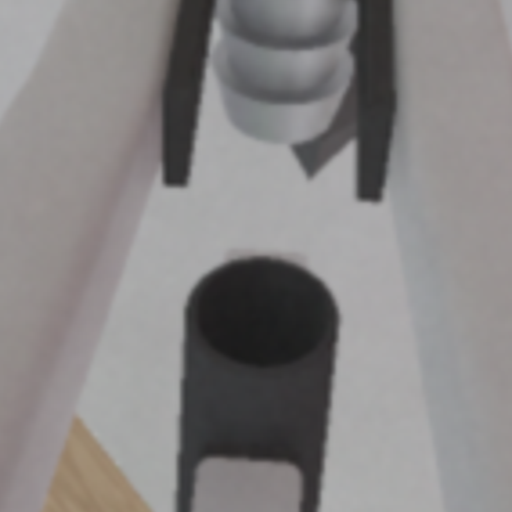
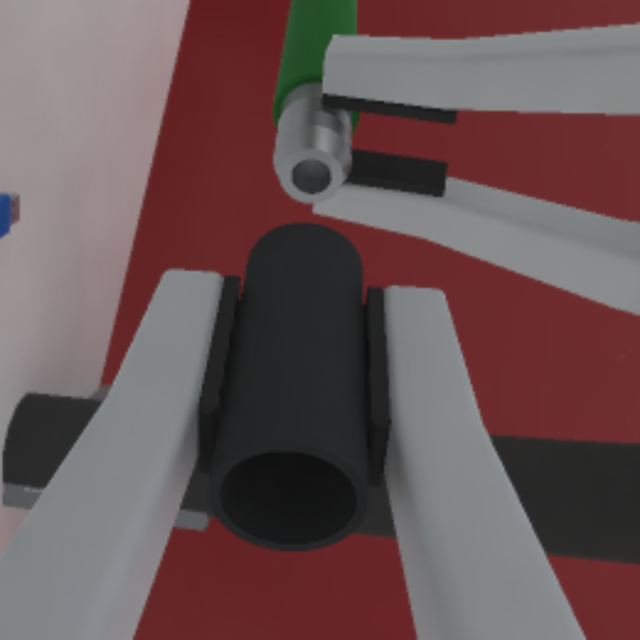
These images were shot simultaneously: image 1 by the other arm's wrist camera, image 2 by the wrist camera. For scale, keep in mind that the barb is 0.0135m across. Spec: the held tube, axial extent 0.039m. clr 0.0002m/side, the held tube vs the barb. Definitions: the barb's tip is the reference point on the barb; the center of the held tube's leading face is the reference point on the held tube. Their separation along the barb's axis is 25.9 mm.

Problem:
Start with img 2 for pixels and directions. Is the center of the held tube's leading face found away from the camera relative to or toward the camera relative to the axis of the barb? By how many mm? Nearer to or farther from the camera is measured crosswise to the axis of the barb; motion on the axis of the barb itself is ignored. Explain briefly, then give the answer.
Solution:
Img 2: leading end at [304, 269], barb at [311, 176]
Img 1: leading end at [262, 312], barb at [278, 107]
Let g be the gap along the axis, d the offset away from img 2's camera, and s the offset to the right in img 2
s ≈ 0.0 mm
In img 2 it looks 13.1 mm out along the axis: 0.51 g + 0.86 d = 13.1
In img 1 it looks 20.6 mm out along the axis: 0.79 g + 0.61 s = 20.6
Solving: g = 26.1 mm, d = -0.2 mm
Final answer: Toward, 0.2 mm
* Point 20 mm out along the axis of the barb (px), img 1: [266, 268]
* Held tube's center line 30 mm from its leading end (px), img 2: [292, 432]
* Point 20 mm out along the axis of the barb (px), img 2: [306, 245]
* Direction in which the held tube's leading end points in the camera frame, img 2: [0.05, -0.50, 0.86]
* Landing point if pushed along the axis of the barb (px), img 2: [311, 176]
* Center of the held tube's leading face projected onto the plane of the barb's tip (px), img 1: [278, 107]
